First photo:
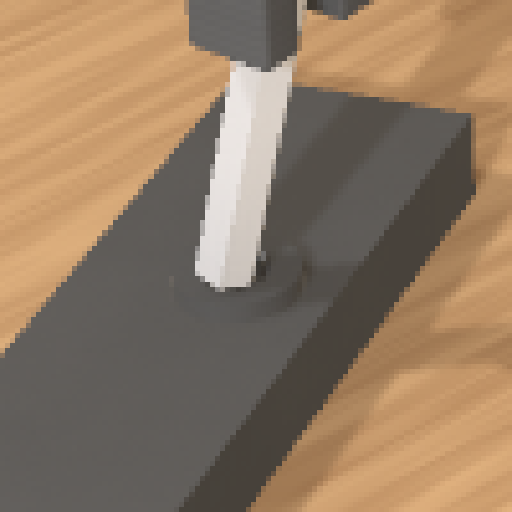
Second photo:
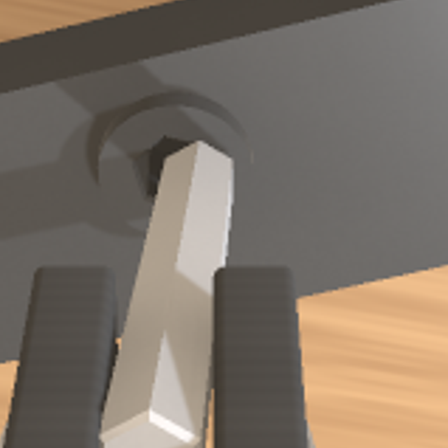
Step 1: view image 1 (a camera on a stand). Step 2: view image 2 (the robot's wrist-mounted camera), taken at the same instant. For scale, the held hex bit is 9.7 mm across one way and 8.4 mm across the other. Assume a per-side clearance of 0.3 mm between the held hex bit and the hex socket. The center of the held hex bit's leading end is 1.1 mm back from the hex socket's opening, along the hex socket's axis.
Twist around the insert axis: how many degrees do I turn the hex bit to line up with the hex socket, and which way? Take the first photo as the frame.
15°, counterclockwise
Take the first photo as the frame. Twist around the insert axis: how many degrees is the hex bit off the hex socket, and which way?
15°, clockwise
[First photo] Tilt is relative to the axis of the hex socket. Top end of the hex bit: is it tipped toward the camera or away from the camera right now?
toward
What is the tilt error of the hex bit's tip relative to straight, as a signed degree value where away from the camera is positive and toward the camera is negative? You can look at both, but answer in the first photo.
+6°
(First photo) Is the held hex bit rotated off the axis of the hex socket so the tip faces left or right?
Left
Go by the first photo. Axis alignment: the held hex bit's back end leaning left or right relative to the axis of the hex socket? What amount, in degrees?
12 deg right
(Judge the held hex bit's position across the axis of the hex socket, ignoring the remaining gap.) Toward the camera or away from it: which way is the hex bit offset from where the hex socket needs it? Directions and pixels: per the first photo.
Toward
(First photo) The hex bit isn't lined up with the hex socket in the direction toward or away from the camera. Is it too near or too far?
Too near
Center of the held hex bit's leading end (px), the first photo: (224, 272)
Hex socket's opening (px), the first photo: (236, 268)
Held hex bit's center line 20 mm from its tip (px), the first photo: (244, 164)
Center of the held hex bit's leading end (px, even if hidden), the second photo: (199, 175)
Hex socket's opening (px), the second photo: (175, 173)
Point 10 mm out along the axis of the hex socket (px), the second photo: (173, 218)
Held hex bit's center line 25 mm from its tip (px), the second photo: (185, 254)
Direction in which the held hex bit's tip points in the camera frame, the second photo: [0.05, -0.15, 0.99]
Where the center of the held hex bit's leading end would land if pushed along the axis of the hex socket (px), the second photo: (199, 171)
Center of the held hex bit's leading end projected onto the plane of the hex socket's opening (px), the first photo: (224, 278)
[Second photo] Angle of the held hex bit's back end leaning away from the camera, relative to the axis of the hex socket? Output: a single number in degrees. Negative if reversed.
-13
